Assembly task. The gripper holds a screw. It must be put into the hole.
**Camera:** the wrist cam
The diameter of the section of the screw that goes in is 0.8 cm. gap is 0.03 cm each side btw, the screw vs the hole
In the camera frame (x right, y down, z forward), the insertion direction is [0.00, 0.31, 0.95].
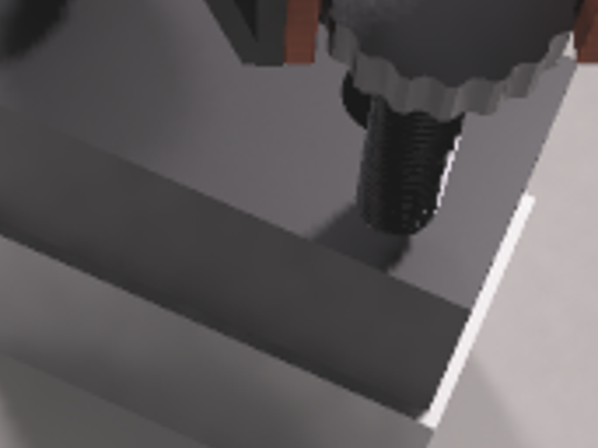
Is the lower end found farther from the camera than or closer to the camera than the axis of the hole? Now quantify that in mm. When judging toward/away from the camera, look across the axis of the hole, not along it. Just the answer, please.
Closer, 12.9 mm
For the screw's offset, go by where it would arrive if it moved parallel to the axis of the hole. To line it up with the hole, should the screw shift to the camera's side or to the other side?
the other side
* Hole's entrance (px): (384, 92)
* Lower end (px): (396, 199)
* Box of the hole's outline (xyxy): [341, 52, 427, 133]
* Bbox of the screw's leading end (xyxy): [356, 161, 437, 238]
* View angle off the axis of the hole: 21 degrees
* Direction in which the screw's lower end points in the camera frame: [0.00, 0.31, 0.95]
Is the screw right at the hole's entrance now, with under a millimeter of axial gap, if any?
No
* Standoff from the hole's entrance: 6.8 mm
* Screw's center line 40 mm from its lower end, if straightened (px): (433, 44)
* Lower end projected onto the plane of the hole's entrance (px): (391, 220)
